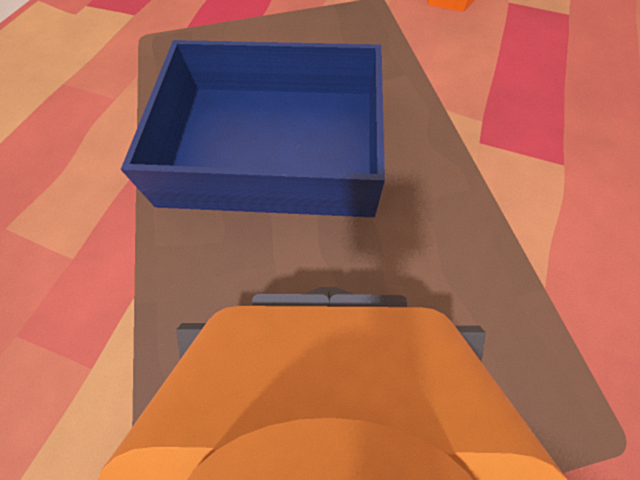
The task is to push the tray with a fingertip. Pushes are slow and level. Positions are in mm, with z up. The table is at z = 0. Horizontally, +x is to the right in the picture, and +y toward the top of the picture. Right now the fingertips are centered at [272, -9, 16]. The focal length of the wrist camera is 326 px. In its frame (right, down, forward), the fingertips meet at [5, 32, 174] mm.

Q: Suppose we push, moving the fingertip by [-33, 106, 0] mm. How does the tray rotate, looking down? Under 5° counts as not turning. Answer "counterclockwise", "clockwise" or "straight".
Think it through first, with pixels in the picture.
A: The push goes from [328, 300] to [278, 146].
In the picture, it goes mostly up.
The center of mass is at [271, 132].
The push's line passes through the center of mass.
Pushing up, through the center of mass, slides it with almost no turn.
Answer: straight
